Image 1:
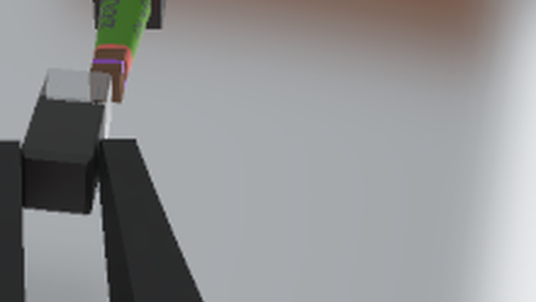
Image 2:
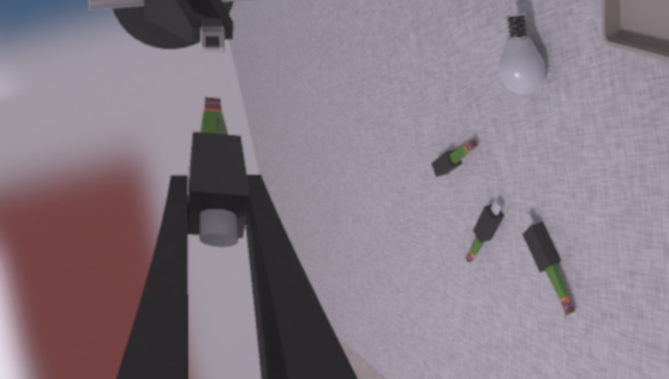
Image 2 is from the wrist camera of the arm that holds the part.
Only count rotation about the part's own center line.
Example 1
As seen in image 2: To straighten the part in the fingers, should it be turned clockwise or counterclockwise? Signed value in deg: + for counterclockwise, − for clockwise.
5.2
